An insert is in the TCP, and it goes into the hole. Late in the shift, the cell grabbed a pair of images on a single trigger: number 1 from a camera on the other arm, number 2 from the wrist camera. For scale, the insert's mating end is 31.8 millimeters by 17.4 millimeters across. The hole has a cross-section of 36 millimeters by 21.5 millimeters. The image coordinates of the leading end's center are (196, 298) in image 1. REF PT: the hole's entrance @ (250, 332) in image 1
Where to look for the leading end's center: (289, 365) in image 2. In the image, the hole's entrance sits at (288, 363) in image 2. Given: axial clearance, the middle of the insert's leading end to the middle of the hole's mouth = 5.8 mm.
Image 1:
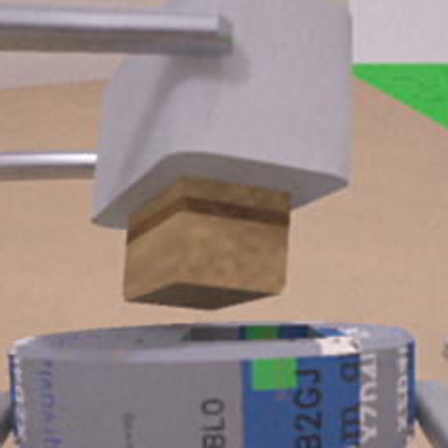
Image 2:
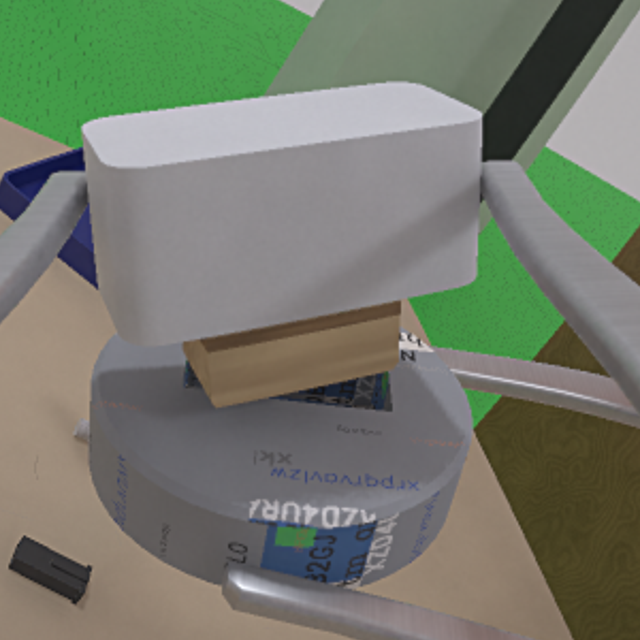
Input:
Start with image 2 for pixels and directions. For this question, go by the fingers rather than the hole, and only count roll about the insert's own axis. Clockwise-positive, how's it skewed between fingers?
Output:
-21°
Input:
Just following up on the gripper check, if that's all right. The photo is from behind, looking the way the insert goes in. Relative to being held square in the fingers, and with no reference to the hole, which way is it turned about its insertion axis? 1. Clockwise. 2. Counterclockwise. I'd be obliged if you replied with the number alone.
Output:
2
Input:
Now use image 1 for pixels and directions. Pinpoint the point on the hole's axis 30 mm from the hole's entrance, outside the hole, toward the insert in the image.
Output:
(244, 148)
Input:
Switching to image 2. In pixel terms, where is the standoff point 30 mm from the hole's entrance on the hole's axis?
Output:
(313, 213)
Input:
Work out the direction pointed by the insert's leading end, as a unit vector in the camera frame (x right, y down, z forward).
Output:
[0.05, 0.95, 0.32]
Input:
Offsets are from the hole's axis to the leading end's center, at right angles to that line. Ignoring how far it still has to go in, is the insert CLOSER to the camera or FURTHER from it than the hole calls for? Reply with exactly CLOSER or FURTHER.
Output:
CLOSER
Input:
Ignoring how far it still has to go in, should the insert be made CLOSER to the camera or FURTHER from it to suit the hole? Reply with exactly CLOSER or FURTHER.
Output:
FURTHER
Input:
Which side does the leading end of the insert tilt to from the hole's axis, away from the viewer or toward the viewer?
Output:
Toward
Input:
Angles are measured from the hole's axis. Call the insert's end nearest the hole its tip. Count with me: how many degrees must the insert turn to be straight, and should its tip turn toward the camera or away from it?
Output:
5 degrees, away from the camera.
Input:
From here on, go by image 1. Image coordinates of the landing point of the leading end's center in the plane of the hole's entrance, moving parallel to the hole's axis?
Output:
(197, 333)
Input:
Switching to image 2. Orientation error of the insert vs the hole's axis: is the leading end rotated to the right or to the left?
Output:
Right
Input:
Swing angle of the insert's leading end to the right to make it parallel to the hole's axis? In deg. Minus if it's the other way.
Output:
-10
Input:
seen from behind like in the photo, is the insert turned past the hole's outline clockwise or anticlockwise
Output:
anticlockwise
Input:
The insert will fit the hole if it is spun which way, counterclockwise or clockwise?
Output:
clockwise
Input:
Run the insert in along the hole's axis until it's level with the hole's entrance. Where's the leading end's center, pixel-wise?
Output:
(284, 392)
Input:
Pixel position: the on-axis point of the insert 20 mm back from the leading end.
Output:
(286, 255)
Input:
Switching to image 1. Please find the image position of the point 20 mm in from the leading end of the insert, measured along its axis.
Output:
(204, 180)
